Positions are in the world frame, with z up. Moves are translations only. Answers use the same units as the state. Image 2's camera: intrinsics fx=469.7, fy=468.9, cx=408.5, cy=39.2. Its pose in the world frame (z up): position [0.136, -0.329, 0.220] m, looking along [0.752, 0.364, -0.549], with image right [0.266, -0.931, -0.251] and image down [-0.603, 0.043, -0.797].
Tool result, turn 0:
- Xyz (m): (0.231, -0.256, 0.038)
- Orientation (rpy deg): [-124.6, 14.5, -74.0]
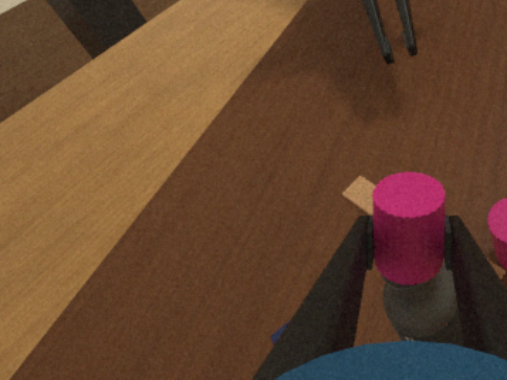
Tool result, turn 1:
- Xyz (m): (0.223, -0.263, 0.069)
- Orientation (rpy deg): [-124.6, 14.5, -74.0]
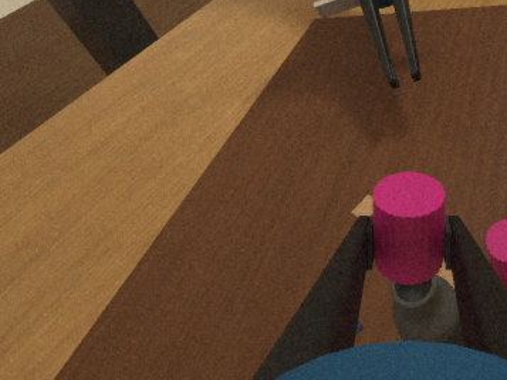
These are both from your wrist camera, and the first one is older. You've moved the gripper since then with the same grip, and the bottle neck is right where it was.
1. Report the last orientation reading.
[-124.6, 14.5, -74.0]

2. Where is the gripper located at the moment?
(0.223, -0.263, 0.069)

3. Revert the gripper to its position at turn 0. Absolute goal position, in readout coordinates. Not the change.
(0.231, -0.256, 0.038)

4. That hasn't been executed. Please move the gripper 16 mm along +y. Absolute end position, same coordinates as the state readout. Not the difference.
(0.223, -0.247, 0.069)
